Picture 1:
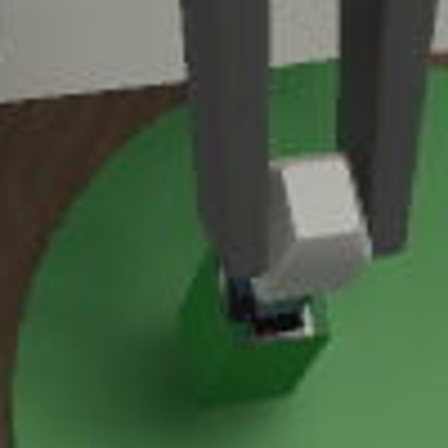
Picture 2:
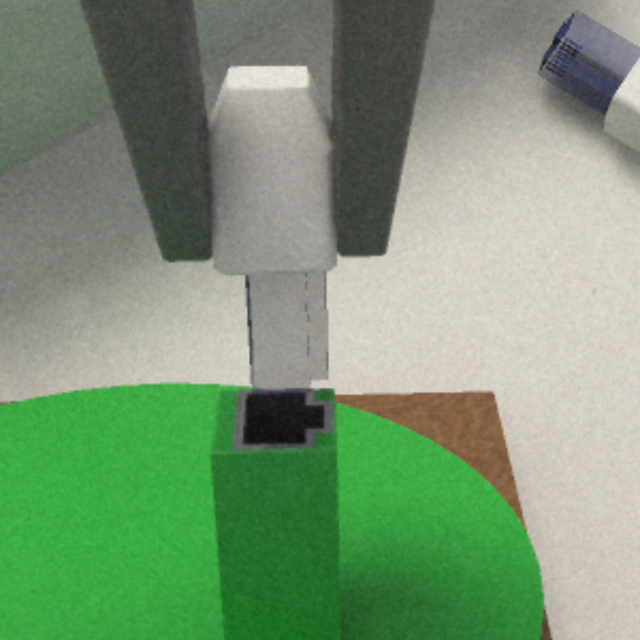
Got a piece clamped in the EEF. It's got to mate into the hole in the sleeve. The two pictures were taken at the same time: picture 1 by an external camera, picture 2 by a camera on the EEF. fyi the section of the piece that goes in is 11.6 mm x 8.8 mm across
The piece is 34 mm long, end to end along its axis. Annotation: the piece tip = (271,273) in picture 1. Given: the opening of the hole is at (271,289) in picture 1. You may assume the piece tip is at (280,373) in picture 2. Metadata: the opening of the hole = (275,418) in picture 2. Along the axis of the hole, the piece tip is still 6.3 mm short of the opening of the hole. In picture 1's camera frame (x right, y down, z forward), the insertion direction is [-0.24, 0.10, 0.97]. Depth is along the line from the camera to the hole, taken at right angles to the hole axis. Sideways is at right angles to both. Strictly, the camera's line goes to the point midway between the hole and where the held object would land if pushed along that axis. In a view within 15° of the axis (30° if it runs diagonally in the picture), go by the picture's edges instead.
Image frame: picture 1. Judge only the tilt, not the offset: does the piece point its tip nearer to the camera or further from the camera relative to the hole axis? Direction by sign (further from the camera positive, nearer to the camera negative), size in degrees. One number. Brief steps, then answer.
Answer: If it were straight, the piece would be seen about 20° from end-on
It's seen about 19° from end-on
Its tail end leans 20 - 19 = 1° nearer to the camera, so its tip points further from the camera
Answer: +1

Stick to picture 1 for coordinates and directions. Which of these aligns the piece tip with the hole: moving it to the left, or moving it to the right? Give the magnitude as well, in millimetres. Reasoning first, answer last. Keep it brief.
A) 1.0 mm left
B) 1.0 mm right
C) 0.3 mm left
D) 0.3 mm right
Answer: Tip at (271,273), hole at (271,289)
Gap along the axis ≈ 6.3 mm
Pushed straight in, it lands at (264,287)
Its miss has a component of 7.4 px to the left
Scale that way ≈ 7.24 px/mm
Offset = 7.4 / 7.24 = 1.0 mm
Answer: B
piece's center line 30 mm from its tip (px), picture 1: (314,208)
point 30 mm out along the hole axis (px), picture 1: (311,220)
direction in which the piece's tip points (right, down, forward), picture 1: [-0.24, 0.07, 0.97]
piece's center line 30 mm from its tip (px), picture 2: (269,117)
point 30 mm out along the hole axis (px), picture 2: (264,176)
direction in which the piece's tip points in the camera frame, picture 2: [0.00, 0.87, 0.49]
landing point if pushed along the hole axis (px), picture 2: (282,419)

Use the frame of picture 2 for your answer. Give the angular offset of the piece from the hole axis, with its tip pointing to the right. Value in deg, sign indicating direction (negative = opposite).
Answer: 0
